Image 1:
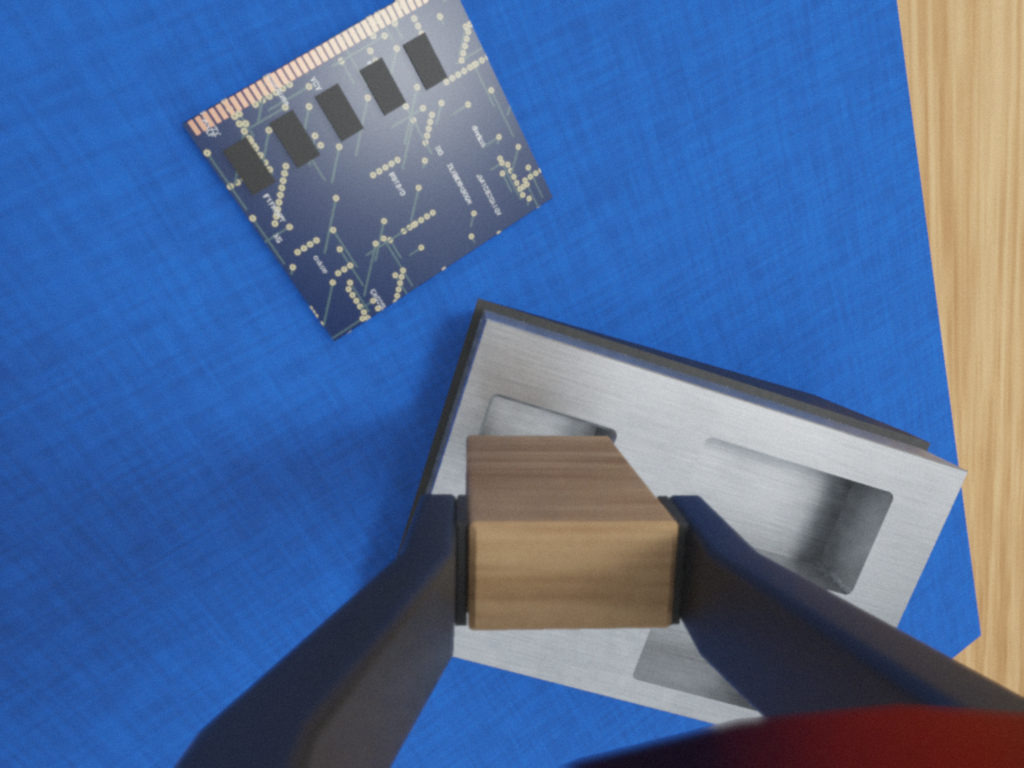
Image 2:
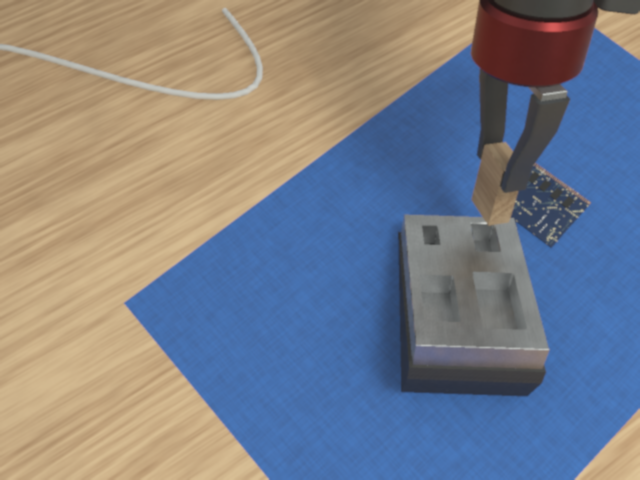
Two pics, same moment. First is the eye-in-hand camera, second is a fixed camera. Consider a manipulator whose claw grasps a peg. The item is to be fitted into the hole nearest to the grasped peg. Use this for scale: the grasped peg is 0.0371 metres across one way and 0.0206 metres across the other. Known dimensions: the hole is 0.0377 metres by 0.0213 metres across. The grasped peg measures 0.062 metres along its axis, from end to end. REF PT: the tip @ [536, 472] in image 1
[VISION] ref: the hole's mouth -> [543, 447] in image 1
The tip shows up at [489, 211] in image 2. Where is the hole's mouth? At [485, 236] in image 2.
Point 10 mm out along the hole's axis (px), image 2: [487, 228]
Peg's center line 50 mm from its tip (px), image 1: [563, 550]
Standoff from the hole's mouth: 26 mm

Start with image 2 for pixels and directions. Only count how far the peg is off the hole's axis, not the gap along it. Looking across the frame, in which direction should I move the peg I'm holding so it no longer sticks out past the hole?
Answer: To the right.

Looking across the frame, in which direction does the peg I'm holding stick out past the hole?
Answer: To the left.

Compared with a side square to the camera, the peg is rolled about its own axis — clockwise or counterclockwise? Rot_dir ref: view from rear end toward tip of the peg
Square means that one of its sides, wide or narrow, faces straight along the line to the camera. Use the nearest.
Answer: Counterclockwise
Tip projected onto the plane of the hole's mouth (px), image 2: [484, 233]
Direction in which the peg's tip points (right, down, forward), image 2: [-0.04, 0.73, 0.68]
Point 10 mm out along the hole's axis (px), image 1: [547, 458]

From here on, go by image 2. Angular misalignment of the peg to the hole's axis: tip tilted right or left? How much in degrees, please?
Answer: Left, 1°
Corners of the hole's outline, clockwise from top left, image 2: [471, 222], [493, 223], [500, 251], [476, 250]
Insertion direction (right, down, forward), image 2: [-0.02, 0.73, 0.68]
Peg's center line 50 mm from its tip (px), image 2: [501, 167]
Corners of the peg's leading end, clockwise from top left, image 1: [470, 438], [604, 439], [601, 506], [469, 506]

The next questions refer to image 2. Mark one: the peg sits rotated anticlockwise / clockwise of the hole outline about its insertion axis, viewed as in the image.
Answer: anticlockwise

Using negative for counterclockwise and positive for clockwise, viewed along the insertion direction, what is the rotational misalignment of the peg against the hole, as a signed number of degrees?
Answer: -17°
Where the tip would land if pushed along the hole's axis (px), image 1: [528, 444]

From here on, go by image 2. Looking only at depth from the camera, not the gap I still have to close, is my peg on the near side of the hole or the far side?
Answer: It's on the far side.

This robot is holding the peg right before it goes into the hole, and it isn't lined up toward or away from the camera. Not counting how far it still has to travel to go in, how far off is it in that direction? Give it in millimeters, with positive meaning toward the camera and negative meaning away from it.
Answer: -5 mm

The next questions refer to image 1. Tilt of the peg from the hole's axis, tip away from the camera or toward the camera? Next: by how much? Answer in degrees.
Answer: Away, 1°

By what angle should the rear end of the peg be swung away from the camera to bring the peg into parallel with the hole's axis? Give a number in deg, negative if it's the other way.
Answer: 1
